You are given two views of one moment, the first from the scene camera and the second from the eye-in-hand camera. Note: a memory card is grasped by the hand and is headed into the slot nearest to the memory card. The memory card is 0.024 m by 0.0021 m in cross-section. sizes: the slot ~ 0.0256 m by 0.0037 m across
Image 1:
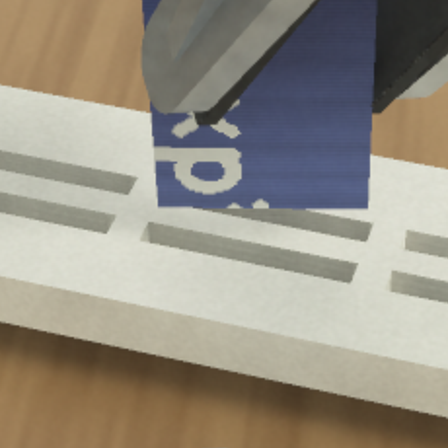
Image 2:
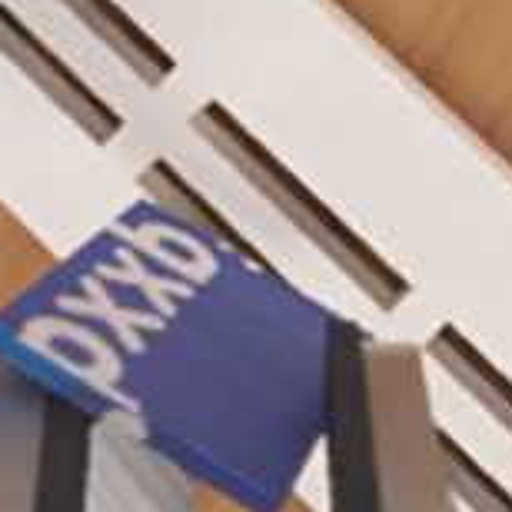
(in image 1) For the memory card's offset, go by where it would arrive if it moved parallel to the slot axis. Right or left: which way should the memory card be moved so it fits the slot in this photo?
left

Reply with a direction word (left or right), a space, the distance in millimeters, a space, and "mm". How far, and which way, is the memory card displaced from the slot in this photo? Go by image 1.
right 1.7 mm

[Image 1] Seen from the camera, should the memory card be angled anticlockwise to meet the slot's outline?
No

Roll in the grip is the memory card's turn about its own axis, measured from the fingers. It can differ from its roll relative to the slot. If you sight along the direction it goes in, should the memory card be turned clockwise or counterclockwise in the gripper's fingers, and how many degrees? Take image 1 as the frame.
Counterclockwise, 26 degrees

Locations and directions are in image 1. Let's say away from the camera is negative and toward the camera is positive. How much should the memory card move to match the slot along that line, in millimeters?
+1.4 mm

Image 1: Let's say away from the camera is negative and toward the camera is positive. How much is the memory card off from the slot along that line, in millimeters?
-1.4 mm

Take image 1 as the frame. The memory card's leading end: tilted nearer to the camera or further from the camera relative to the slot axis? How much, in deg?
further, 6 degrees

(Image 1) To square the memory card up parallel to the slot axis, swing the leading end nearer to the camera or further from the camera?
nearer

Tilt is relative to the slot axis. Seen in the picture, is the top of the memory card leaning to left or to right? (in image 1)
left
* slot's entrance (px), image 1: [247, 252]
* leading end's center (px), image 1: [263, 203]
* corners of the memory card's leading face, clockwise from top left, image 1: [159, 195], [367, 197], [368, 210], [158, 208]
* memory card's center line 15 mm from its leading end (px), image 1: [261, 105]
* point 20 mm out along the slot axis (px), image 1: [249, 112]
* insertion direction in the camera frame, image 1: [-0.03, 0.76, 0.65]
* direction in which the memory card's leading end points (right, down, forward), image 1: [0.00, 0.69, 0.73]
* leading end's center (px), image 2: [252, 273]
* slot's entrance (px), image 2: [243, 261]
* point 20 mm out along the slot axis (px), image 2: [192, 320]
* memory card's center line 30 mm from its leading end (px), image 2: [138, 409]
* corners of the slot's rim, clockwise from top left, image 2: [156, 151], [358, 346], [331, 374], [131, 179]
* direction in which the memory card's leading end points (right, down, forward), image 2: [0.29, -0.12, 0.95]
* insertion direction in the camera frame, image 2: [0.23, -0.04, 0.97]
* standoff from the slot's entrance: 6.2 mm
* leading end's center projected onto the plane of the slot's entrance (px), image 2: [266, 257]
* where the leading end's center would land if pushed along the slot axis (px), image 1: [262, 244]
